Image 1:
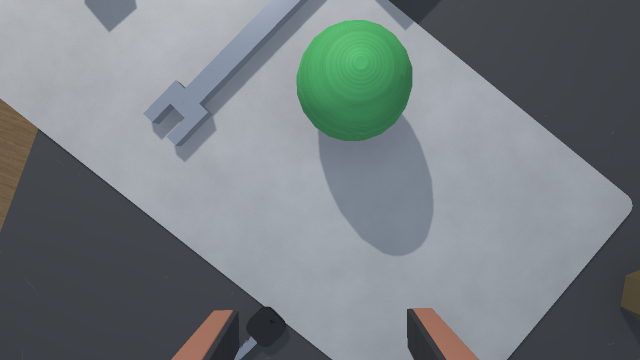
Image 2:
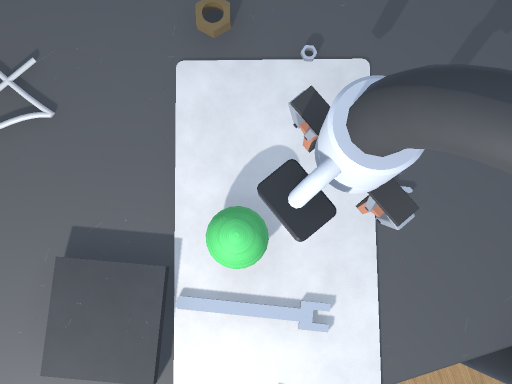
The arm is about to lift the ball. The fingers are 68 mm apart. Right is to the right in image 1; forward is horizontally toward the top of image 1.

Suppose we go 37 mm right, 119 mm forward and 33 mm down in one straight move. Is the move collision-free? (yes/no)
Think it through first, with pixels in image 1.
Path of the gripper's tip: [323, 328] to [394, 62]
Height above the table: 85 mm to 52 mm
After 111 mm, a finger hits the ball at [316, 79].
Answer: no
